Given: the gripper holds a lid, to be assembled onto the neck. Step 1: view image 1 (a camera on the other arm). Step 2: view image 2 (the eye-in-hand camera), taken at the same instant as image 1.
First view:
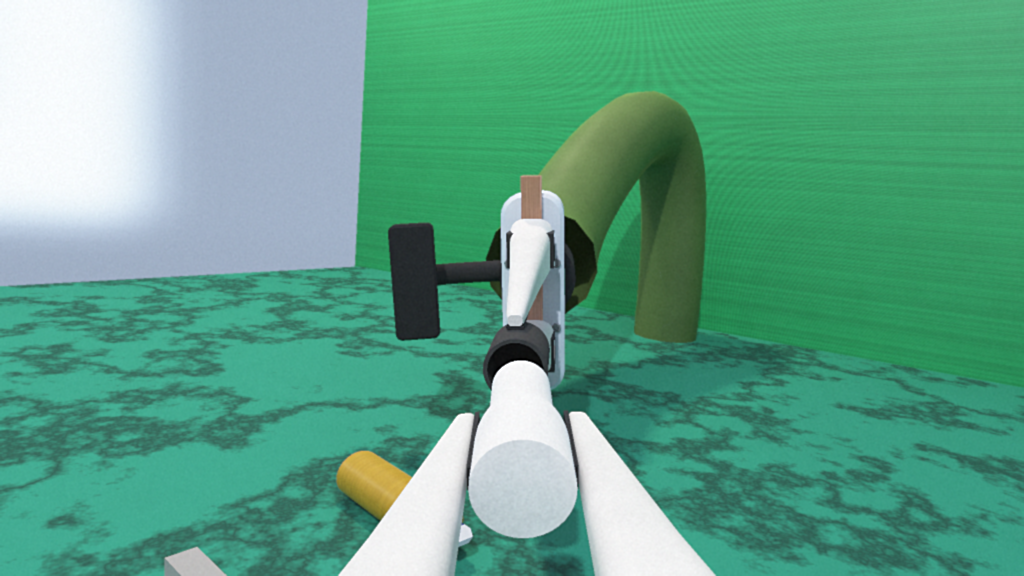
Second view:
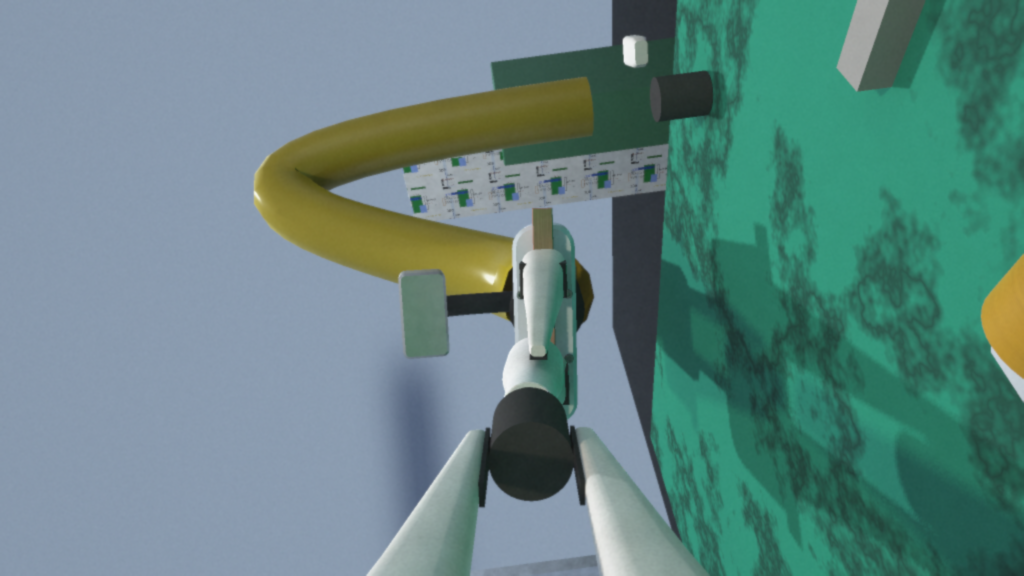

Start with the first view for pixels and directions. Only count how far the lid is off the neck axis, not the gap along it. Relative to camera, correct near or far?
Near

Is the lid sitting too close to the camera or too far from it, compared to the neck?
Too far

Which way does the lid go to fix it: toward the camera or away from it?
Toward the camera, 1.0 mm.

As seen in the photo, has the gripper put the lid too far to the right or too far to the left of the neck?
It has put it too far to the left.

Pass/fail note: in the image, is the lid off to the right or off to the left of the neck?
Off to the left

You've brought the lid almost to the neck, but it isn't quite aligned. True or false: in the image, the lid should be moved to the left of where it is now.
False

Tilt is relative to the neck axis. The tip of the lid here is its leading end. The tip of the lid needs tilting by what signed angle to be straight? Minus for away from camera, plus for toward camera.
-2.9°

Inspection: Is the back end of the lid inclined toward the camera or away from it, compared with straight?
The back end is inclined 2.9° away from the camera.

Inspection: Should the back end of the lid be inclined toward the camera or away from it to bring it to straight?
The back end should be inclined 2.9° toward the camera.

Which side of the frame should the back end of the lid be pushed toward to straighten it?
Left
